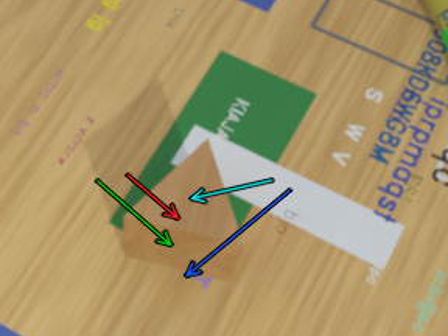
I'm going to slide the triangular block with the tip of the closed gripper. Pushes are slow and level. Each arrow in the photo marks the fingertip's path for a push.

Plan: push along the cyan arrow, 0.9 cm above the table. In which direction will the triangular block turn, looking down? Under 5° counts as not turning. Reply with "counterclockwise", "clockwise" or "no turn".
counterclockwise
